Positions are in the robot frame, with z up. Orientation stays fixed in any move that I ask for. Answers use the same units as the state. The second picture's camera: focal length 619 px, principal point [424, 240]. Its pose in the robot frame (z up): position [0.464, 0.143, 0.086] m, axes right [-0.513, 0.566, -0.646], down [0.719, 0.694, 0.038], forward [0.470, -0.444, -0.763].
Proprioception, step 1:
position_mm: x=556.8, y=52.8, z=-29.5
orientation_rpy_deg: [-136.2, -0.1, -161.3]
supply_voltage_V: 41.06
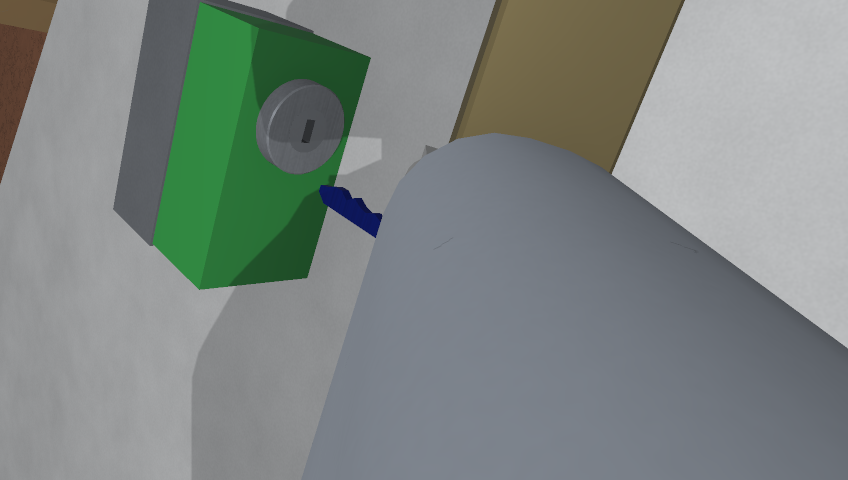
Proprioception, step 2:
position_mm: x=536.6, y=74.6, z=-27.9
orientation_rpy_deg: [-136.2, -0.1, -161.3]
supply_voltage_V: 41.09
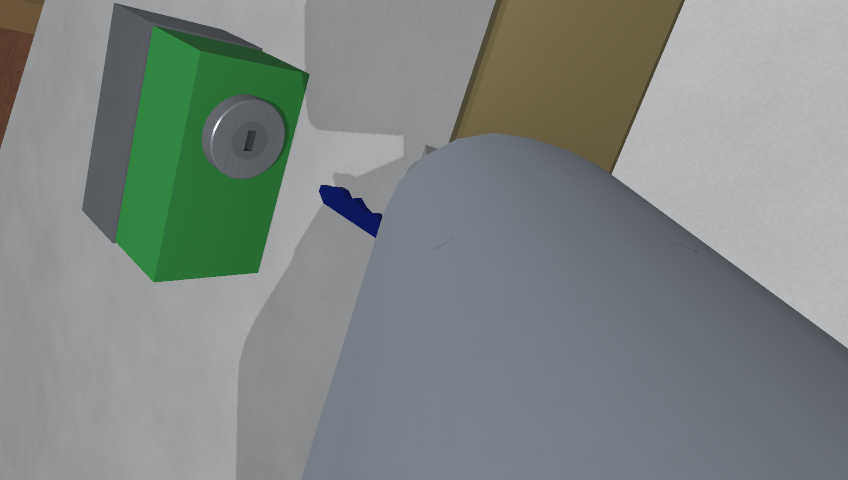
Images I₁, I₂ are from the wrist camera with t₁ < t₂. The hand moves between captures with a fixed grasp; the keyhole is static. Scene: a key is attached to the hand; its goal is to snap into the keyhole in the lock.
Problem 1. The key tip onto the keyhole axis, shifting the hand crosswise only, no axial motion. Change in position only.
x=0.0, y=0.0, z=0.0

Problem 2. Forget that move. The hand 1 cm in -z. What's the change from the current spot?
x=0.0, y=0.0, z=-10.0

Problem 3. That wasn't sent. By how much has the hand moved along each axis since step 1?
x=-20.2, y=21.8, z=1.6

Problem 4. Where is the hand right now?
x=536.6, y=74.6, z=-27.9
